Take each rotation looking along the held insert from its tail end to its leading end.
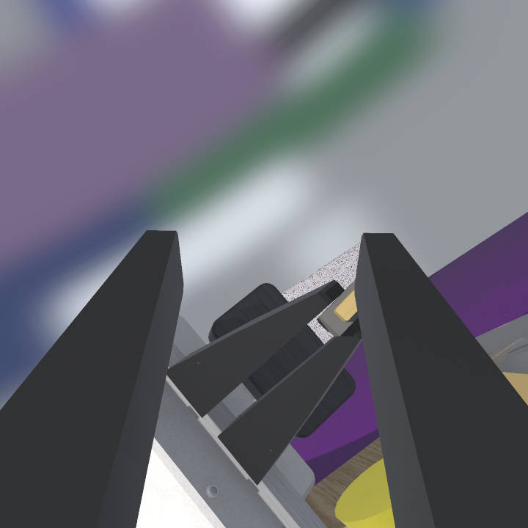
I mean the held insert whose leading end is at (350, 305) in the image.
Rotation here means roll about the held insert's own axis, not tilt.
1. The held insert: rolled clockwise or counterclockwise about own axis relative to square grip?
Clockwise
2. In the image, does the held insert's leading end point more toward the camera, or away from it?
Toward
